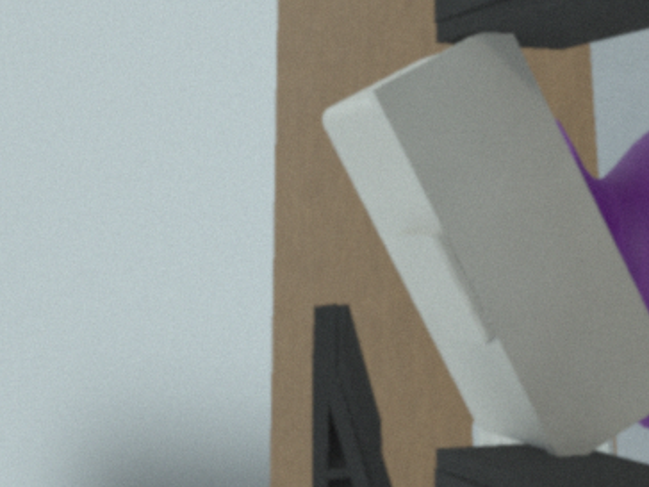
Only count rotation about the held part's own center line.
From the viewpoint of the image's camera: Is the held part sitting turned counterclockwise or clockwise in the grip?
counterclockwise
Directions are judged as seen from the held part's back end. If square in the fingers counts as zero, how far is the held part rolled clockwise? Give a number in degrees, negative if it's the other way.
-28
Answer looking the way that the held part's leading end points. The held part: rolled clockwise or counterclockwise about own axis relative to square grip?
counterclockwise
